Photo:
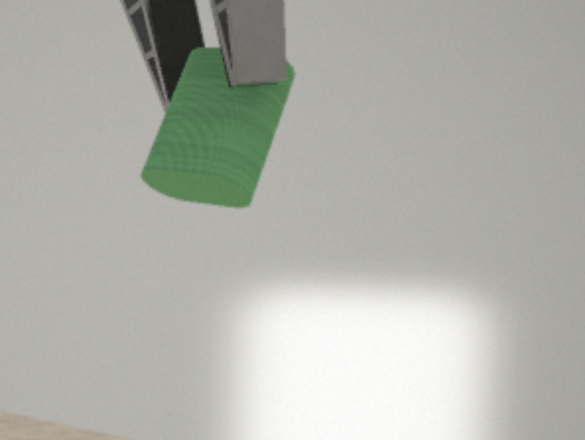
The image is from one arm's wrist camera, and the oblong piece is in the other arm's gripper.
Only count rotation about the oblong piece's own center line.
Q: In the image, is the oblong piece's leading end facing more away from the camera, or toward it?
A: toward

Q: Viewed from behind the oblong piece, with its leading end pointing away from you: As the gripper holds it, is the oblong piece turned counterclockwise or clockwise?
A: counterclockwise

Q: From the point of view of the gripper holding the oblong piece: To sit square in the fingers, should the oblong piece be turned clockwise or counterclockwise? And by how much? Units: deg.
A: 30.9° clockwise

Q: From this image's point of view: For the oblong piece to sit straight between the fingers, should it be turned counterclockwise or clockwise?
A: counterclockwise

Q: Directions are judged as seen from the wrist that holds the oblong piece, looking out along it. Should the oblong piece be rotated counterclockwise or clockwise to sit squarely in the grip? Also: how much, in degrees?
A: 30.9° clockwise
